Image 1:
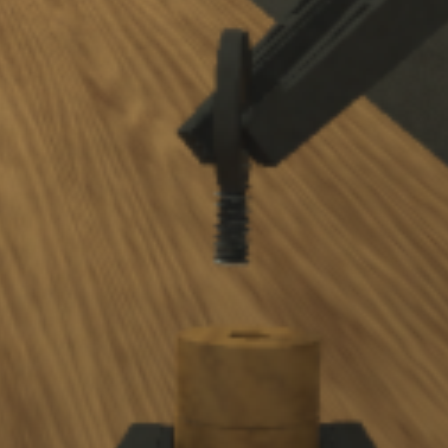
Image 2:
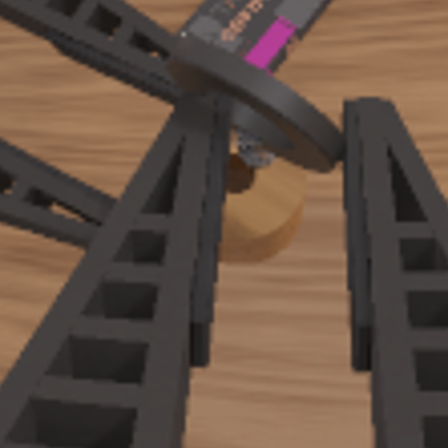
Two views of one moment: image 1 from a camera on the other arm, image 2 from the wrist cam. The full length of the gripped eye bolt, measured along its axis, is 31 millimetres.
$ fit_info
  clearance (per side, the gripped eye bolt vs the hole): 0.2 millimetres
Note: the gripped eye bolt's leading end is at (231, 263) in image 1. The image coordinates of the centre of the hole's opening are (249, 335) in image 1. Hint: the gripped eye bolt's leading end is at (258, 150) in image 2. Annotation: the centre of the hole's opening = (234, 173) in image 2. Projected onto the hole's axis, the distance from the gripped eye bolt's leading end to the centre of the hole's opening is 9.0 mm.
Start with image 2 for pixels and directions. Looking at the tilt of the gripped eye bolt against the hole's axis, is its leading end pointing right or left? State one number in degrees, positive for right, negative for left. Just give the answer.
0

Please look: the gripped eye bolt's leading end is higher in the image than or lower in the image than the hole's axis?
Higher

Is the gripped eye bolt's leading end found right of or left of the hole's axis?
Right

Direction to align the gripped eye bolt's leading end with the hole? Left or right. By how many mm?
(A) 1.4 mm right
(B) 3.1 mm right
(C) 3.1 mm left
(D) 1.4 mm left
C

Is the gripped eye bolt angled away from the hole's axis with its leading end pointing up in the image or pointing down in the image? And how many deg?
0°
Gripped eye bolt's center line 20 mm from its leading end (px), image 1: (235, 109)
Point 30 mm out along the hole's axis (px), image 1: (254, 102)
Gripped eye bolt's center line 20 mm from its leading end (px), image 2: (255, 107)
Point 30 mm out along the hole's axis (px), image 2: (225, 116)
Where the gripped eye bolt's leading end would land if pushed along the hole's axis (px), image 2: (259, 165)
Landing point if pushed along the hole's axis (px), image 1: (230, 332)

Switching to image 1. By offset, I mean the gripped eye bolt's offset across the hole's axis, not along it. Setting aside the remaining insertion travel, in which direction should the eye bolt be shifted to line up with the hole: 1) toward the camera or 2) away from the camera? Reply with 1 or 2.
1

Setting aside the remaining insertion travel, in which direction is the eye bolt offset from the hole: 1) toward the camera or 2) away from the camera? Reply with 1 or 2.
2

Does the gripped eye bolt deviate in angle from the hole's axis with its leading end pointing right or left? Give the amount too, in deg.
0°
